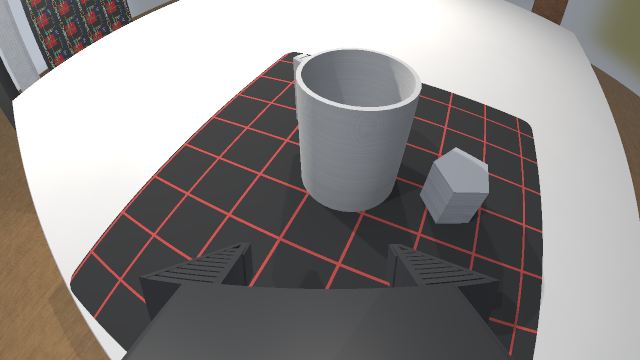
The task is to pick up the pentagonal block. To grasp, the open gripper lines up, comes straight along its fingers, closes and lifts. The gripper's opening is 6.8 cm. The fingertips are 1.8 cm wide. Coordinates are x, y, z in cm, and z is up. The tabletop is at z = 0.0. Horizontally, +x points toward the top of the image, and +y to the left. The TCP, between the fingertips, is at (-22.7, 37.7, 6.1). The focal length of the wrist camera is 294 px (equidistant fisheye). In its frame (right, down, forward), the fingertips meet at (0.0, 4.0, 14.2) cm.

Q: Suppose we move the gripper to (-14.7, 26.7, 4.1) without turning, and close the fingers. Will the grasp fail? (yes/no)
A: no

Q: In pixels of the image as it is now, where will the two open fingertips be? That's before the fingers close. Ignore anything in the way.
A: (422, 168) and (497, 170)

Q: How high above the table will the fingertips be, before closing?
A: 4.1 cm
